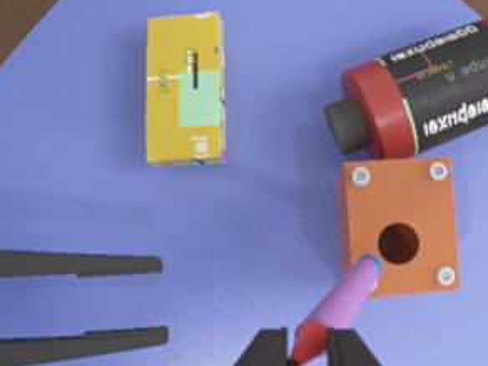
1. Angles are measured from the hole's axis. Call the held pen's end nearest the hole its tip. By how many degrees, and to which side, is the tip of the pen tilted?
16° to the right

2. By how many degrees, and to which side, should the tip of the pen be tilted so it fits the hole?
16° to the left

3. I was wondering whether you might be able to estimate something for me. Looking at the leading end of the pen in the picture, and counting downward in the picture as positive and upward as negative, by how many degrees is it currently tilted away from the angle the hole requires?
-11°

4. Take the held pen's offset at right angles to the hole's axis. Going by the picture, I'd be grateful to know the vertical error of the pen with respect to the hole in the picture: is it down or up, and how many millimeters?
Down, 7.7 mm

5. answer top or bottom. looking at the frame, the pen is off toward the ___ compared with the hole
bottom

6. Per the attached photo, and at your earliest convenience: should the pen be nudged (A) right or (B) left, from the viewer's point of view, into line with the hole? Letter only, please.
A
